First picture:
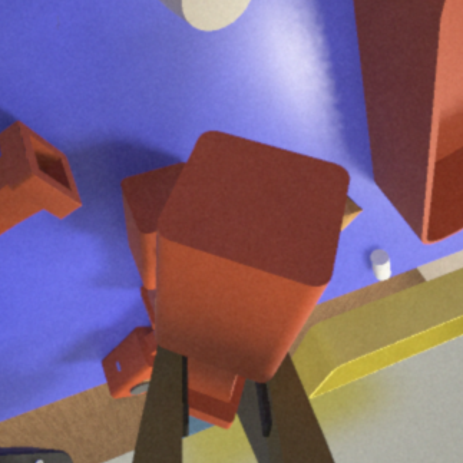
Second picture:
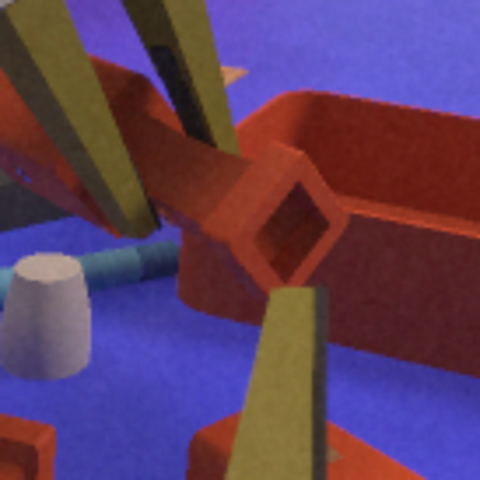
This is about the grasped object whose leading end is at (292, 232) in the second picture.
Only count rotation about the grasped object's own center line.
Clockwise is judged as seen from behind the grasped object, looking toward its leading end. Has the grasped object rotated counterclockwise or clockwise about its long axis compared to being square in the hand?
clockwise
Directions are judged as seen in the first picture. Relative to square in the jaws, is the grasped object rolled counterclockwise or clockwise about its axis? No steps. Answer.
clockwise
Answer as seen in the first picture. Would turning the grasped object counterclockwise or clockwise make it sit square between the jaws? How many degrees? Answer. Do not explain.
counterclockwise, 20°
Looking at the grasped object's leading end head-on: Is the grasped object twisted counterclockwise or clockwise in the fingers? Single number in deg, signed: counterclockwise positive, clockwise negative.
20
